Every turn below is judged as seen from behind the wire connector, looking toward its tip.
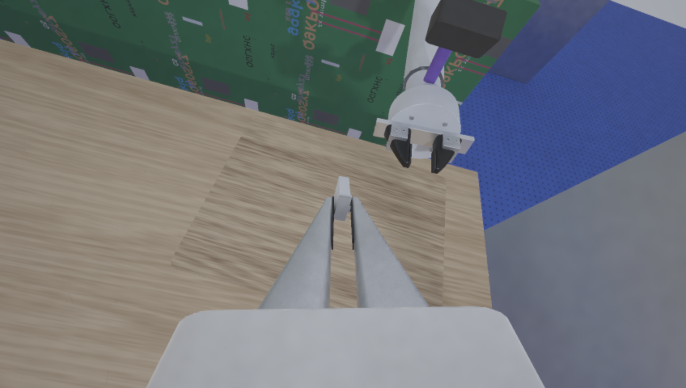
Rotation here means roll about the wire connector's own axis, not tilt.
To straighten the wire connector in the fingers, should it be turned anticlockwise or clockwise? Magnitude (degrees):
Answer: Anticlockwise, 14°
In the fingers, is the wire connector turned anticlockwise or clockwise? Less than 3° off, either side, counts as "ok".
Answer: Clockwise
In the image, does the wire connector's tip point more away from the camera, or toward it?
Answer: Away
